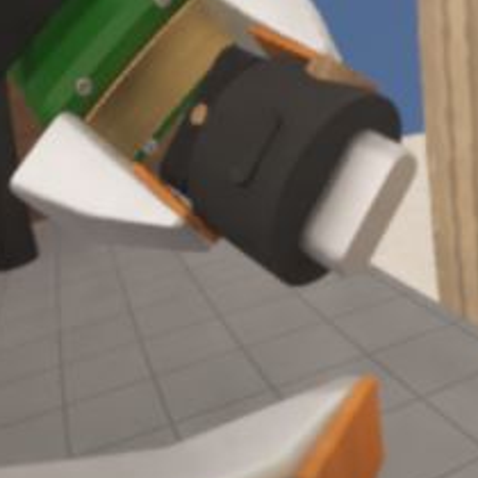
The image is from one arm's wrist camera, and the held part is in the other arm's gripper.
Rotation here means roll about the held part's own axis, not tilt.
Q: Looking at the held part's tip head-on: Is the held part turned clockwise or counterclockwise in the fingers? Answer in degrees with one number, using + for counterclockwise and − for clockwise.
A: 13.9

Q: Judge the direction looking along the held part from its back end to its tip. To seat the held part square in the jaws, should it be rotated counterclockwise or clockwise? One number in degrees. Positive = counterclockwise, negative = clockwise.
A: 13.9

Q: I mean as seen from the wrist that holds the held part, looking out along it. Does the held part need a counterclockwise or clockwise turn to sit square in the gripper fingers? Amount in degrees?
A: counterclockwise, 13.9°
